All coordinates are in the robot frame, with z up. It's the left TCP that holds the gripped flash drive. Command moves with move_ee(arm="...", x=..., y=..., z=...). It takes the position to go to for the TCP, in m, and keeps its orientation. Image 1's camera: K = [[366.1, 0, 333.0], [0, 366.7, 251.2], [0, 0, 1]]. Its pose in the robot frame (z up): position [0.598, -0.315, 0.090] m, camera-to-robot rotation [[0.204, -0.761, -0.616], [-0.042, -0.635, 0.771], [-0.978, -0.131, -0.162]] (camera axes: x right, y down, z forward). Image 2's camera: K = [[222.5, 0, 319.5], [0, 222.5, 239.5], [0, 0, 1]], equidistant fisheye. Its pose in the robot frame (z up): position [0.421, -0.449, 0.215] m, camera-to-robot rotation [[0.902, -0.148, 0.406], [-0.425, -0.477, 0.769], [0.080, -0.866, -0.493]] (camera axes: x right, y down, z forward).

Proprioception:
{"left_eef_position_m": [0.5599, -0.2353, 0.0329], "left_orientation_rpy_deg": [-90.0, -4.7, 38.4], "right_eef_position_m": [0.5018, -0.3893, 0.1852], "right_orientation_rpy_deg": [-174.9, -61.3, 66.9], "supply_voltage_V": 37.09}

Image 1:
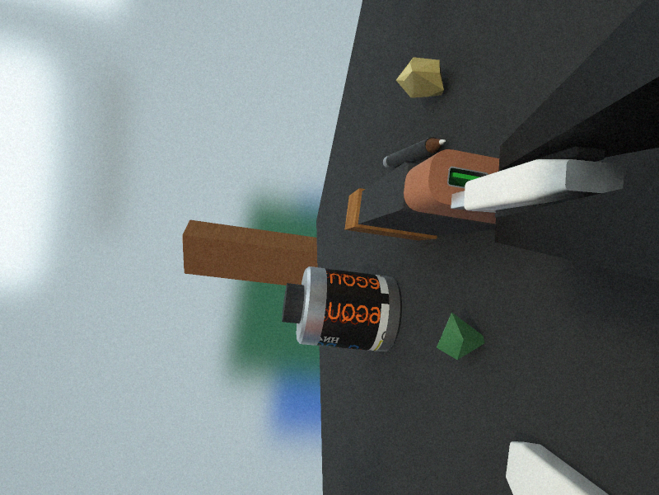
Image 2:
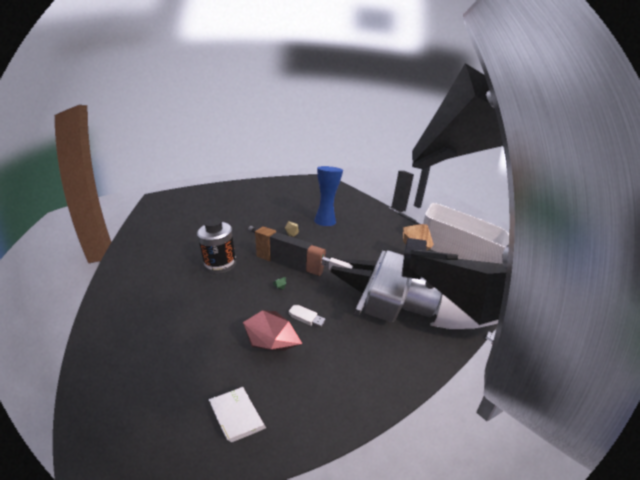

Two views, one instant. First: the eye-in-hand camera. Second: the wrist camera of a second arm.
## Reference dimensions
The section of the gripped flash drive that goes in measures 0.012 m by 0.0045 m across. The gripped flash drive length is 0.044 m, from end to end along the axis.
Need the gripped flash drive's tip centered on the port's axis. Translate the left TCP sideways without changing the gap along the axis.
move_ee(arm="left", x=0.5659, y=-0.2303, z=0.0327)
